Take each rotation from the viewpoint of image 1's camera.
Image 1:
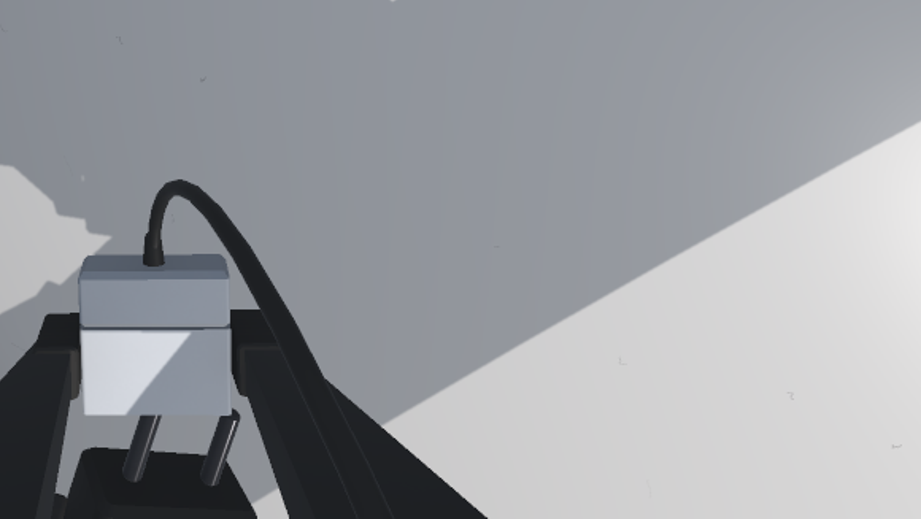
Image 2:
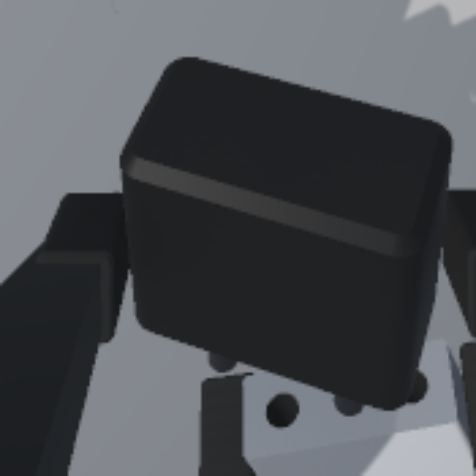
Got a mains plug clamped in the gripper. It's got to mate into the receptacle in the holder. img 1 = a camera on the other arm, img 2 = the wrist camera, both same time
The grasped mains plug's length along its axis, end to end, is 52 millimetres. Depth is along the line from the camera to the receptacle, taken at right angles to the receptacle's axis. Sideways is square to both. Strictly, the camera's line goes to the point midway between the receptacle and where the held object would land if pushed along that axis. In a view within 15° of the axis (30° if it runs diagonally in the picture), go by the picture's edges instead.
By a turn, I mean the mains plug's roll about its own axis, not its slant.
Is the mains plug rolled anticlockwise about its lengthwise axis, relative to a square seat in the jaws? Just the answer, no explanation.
Yes
